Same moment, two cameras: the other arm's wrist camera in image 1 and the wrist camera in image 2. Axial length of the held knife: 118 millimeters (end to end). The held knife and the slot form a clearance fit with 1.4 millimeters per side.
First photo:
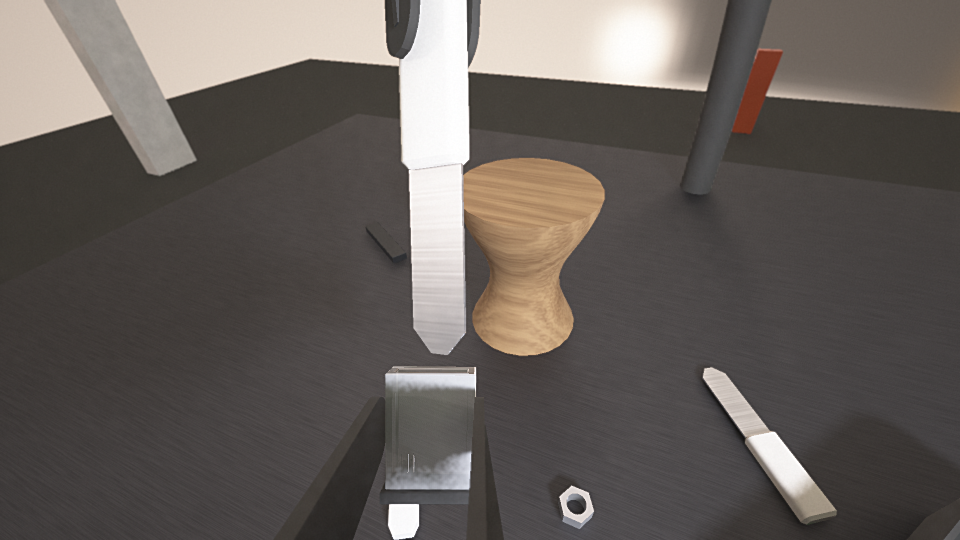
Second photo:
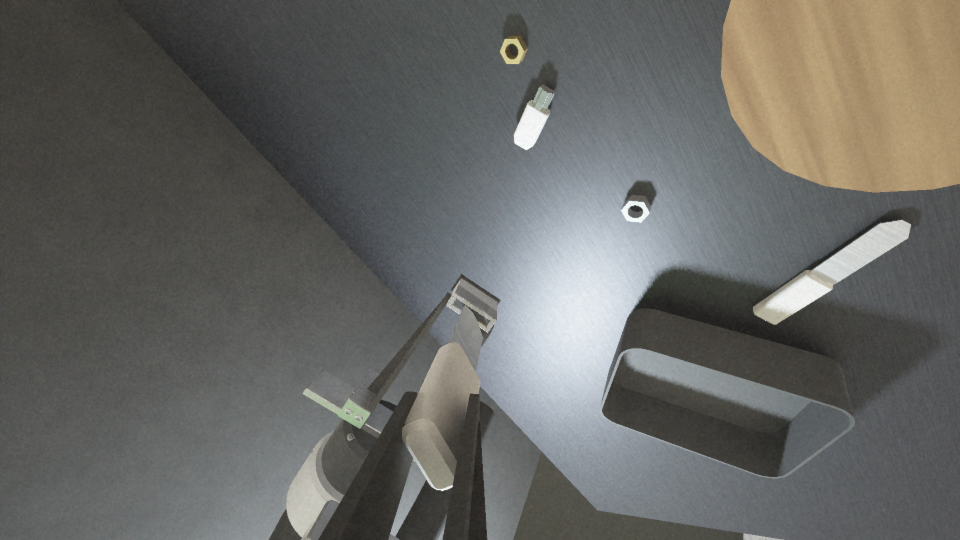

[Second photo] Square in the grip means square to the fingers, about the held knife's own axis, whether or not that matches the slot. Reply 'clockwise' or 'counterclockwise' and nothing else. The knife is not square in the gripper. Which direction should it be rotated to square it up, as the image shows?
clockwise
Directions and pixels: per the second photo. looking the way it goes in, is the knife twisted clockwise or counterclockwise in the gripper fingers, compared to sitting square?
counterclockwise
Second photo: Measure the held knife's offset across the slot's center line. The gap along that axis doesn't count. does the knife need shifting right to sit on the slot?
no
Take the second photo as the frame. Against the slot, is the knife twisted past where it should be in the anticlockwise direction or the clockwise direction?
clockwise
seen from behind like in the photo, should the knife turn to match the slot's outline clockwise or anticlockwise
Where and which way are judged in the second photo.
anticlockwise
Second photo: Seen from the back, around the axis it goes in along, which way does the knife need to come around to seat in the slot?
Counterclockwise
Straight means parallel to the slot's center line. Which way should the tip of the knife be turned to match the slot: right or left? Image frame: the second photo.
Left
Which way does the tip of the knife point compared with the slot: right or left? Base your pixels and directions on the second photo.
Right
